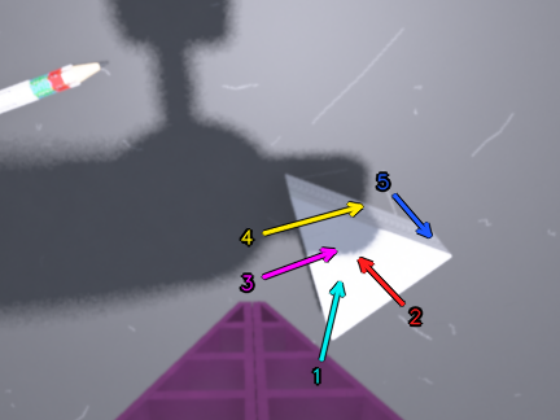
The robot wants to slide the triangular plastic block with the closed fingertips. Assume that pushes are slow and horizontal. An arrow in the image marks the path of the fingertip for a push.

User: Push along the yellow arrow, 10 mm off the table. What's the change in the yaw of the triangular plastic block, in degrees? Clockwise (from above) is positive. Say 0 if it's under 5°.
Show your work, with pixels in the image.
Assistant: The push goes from (264, 233) to (360, 206).
In the image, it goes mostly right.
The center of mass is at (352, 252). Projected to the push's height, it's at (349, 246).
The push's line passes above the center of mass.
Pushing right, above the center of mass, turns it clockwise.
Answer: 55
